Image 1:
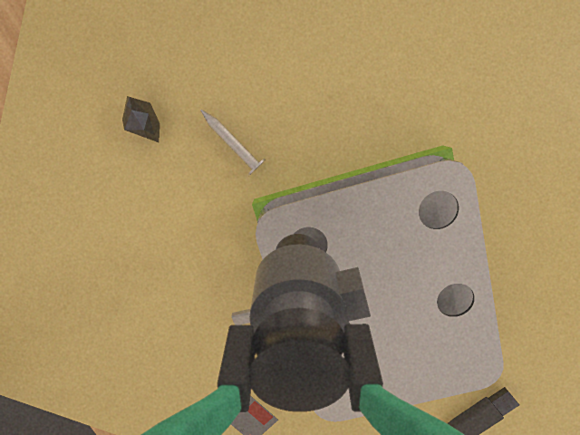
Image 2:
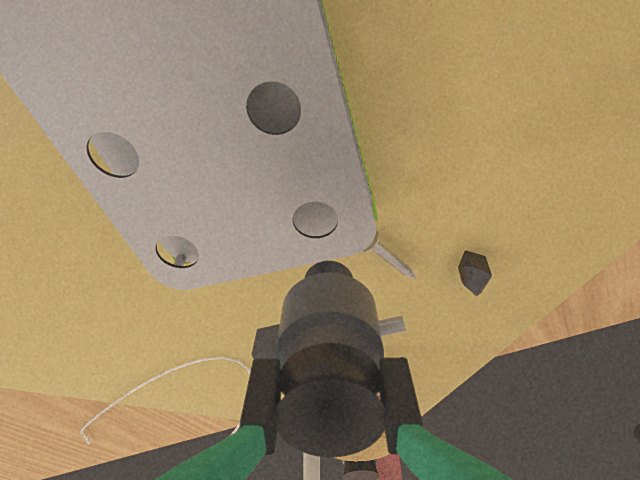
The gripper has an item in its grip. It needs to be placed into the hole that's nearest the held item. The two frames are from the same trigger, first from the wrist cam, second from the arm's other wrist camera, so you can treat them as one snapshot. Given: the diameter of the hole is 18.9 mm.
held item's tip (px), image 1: (297, 252)
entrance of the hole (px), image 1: (308, 245)
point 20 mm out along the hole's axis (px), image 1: (310, 261)
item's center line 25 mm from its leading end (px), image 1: (298, 290)
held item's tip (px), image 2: (328, 280)
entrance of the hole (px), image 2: (315, 220)
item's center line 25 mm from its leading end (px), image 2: (329, 323)
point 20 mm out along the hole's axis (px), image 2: (314, 252)
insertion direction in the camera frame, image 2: [0.01, -0.62, 0.78]
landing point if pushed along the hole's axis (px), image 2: (328, 235)
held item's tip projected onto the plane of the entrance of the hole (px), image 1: (297, 230)
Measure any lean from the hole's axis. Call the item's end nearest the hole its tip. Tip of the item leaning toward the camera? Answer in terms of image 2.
No
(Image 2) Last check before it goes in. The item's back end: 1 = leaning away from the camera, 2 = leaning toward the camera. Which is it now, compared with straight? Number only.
2
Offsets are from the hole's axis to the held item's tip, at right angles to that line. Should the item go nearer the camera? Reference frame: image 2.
Yes
